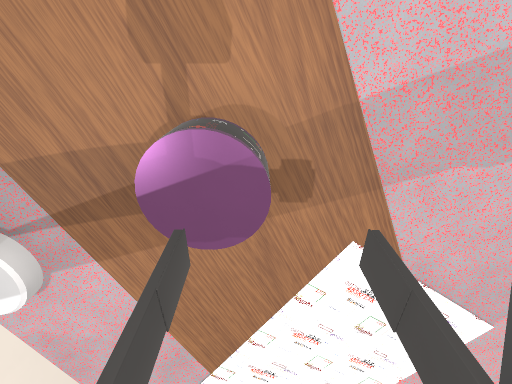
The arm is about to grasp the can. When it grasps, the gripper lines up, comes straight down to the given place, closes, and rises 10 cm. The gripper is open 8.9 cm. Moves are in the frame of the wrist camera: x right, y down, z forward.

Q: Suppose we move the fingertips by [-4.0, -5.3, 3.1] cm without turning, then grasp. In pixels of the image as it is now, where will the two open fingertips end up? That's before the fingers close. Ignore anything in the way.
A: [137, 152] and [278, 152]

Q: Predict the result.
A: It's held firmly, and lifts cleanly.
